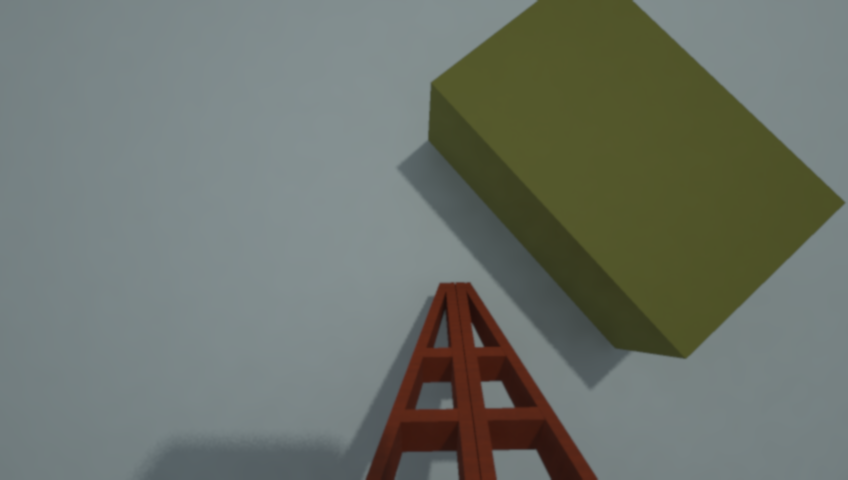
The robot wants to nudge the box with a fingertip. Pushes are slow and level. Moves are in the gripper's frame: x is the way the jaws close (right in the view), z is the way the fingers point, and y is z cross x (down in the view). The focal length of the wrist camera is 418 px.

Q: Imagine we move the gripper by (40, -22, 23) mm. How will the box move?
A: It slides along with almost no turn.

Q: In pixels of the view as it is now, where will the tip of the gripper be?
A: (588, 180)

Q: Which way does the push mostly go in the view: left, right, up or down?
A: right

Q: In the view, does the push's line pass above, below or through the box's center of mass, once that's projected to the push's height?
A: Through it

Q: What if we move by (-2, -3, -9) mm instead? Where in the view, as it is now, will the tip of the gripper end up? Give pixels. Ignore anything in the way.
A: (449, 308)
